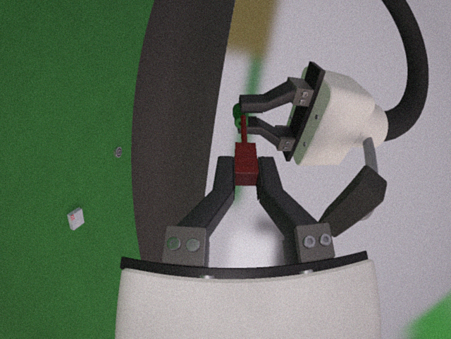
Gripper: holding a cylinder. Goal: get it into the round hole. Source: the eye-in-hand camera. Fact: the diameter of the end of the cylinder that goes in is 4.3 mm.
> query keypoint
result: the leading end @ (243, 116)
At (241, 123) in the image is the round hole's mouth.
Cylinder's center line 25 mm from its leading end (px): (244, 137)
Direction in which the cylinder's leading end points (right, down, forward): [0.04, -0.78, 0.62]
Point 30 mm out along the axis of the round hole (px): (242, 147)
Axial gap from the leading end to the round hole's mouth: 5.6 mm
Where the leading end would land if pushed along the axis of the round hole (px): (242, 113)
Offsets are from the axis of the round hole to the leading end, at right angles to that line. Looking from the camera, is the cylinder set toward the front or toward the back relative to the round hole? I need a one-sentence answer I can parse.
It is set toward the front.
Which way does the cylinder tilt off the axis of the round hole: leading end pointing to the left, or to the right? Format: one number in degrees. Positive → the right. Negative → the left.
+1
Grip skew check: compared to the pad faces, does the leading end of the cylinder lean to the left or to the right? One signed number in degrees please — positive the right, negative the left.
+1
